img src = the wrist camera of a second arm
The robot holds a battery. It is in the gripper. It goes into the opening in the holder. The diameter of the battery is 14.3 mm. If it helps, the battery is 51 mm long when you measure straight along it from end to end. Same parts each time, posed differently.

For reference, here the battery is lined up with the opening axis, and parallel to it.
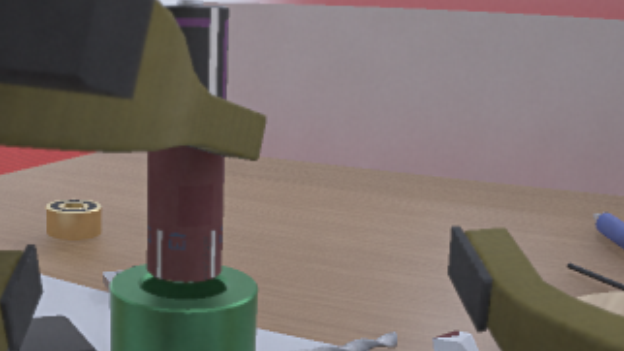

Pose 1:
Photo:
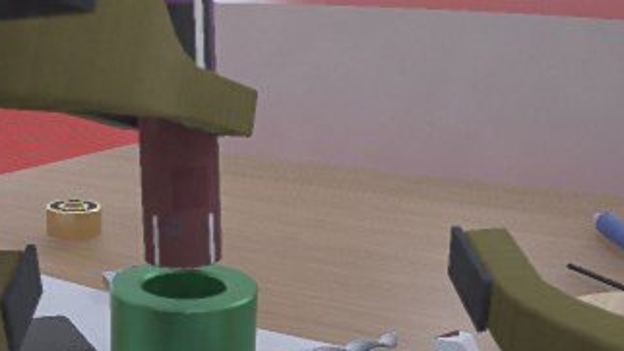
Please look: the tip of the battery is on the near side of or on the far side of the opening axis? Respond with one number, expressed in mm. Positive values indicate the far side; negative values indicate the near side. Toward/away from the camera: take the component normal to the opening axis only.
-4
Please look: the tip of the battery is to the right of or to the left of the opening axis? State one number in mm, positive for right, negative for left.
0
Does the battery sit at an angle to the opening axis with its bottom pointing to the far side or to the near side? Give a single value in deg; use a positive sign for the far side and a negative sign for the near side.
-2.1
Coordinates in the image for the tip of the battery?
[183, 259]

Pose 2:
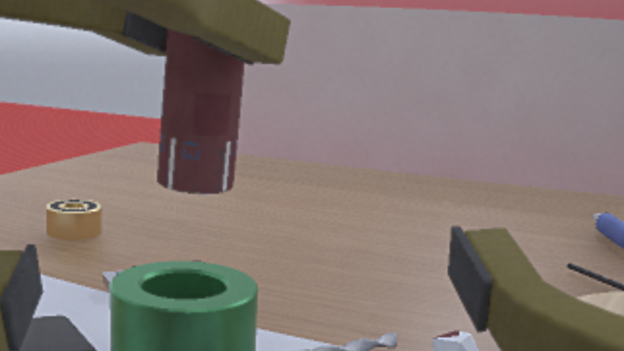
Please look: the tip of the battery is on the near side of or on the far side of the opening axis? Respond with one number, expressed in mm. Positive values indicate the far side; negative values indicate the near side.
0
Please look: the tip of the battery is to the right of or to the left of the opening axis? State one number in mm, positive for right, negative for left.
+2
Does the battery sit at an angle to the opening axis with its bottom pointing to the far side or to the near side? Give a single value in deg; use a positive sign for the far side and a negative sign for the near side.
+2.7
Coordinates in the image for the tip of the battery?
[195, 184]

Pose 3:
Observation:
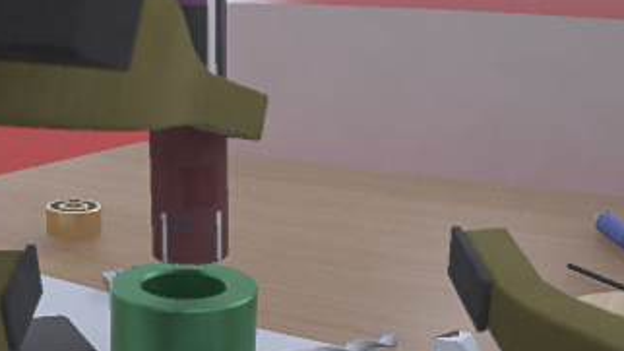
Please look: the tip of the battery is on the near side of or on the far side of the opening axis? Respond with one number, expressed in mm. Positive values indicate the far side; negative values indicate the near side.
-2
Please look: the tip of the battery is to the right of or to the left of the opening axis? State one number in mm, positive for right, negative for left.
+1
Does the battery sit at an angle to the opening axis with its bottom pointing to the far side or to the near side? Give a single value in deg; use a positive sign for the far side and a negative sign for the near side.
-0.5
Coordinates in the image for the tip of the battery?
[190, 255]
